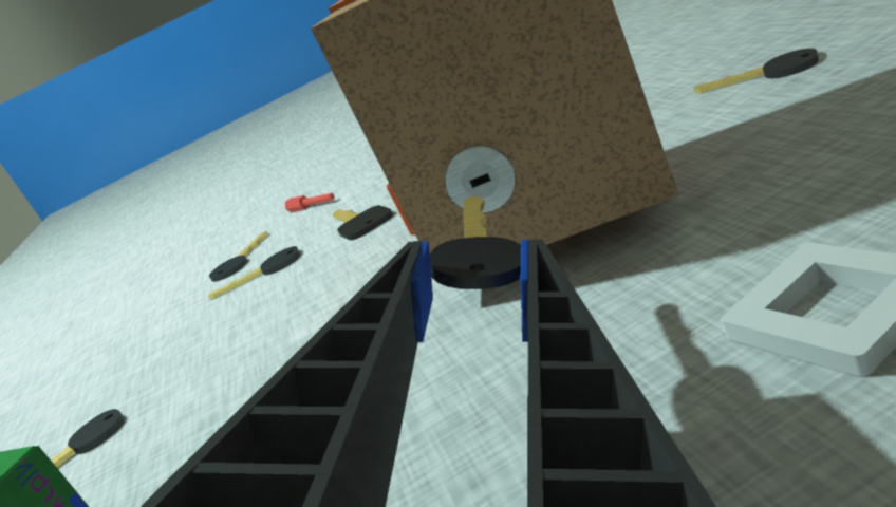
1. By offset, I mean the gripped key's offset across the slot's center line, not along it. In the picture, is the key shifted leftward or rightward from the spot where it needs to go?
It's shifted leftward.
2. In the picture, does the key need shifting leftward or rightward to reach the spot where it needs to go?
It needs shifting rightward.
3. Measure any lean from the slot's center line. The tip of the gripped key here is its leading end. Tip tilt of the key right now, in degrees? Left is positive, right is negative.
+3°
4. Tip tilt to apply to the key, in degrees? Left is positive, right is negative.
-3°
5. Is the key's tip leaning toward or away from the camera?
It's leaning away from the camera.
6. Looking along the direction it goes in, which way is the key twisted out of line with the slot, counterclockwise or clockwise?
It's twisted 21° clockwise out of line.
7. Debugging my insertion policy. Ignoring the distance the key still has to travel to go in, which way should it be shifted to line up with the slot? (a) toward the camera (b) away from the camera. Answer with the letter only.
b
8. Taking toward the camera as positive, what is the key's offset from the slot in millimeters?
3.0 mm
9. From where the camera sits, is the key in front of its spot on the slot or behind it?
in front
